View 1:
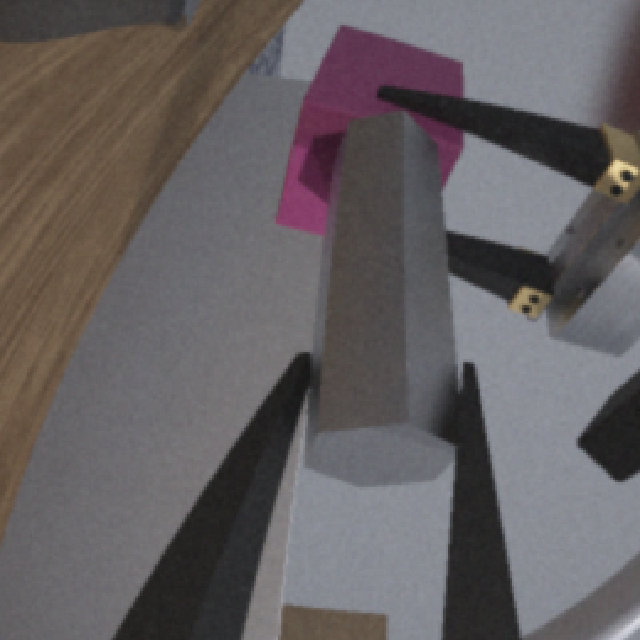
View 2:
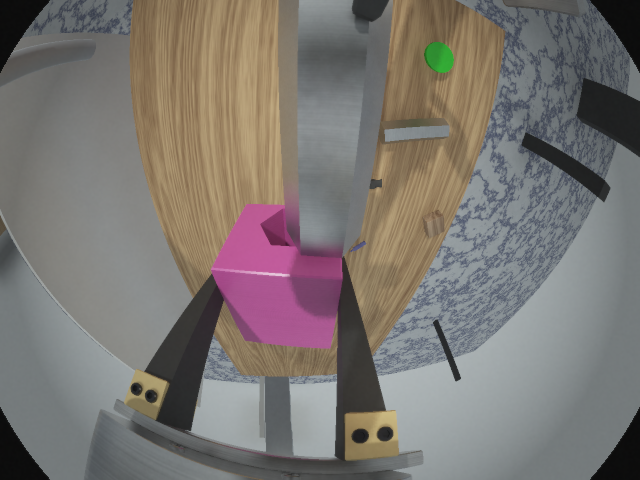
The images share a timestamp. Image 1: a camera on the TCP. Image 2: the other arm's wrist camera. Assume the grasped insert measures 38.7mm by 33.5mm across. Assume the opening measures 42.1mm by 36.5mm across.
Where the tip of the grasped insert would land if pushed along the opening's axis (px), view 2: x=323, y=239
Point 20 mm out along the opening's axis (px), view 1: x=339, y=203
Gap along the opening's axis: 4.2 mm
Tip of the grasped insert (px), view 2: x=323, y=232
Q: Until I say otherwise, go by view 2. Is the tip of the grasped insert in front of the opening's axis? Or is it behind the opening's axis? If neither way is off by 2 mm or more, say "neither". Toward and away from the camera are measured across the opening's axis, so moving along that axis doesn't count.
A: In front
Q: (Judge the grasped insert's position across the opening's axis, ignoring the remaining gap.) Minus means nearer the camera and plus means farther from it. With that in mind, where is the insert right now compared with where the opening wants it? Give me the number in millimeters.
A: -12.3 mm
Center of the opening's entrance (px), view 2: x=295, y=225
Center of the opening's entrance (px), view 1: x=347, y=171
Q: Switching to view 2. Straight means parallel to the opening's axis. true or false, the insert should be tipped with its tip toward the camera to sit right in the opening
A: true
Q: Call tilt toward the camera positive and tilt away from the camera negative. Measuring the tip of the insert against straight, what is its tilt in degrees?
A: -5°
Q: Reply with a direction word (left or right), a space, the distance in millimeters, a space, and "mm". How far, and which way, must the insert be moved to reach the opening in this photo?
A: left 15.3 mm
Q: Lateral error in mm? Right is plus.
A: 15.3 mm
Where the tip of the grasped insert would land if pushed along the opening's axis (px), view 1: x=386, y=146
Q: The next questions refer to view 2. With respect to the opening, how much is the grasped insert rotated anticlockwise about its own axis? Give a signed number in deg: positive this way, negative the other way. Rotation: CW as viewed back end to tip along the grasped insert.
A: -1
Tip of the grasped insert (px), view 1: x=385, y=152
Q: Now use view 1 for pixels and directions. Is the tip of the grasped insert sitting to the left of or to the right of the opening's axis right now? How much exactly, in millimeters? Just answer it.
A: 12.5 mm right
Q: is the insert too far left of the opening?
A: no
